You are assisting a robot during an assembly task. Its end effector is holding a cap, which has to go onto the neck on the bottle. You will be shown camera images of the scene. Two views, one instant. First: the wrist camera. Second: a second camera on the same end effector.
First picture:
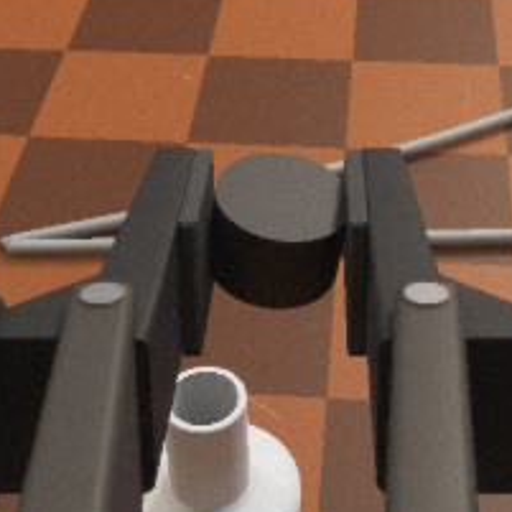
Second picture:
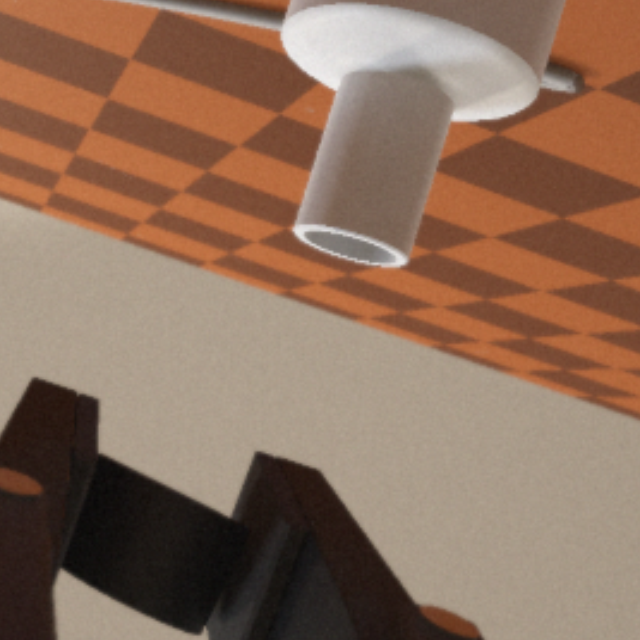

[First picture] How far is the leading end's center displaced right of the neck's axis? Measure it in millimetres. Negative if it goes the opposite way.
10.9

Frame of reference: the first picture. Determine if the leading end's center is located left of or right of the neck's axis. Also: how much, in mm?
Right, 10.9 mm

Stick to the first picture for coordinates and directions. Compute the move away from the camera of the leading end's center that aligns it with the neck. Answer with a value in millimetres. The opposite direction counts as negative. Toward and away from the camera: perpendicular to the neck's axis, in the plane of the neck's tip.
5.3

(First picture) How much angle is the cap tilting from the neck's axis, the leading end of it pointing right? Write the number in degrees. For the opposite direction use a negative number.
-9

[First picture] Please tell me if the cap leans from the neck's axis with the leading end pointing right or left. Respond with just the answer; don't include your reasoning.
Left
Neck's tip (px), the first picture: (203, 397)
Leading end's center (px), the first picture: (271, 263)
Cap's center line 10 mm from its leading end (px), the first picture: (281, 207)
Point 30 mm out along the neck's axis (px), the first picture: (192, 253)
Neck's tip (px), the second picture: (349, 247)
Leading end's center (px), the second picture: (174, 489)
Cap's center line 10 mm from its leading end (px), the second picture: (132, 574)
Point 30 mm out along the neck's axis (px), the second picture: (271, 500)
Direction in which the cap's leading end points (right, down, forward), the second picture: [0.45, -0.89, 0.09]
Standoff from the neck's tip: 32.1 mm
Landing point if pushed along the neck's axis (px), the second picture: (263, 209)
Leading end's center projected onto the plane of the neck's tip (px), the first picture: (276, 419)
